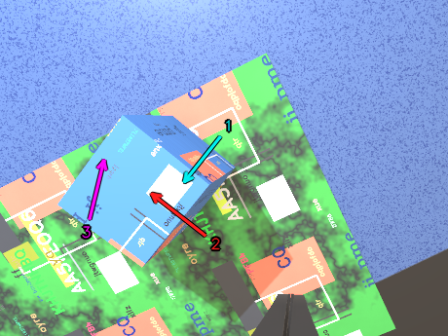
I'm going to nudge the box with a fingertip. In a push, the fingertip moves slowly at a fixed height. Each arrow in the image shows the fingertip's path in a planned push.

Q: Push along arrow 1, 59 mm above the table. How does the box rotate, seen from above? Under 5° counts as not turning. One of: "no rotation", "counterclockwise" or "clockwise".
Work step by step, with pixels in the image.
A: The push goes from (219, 137) to (184, 181).
In the image, it goes mostly down.
The center of mass is at (158, 183). Projected to the push's height, it's at (147, 188).
The push's line passes right of the center of mass.
Pushing down, right of the center of mass, turns it clockwise.
Answer: clockwise
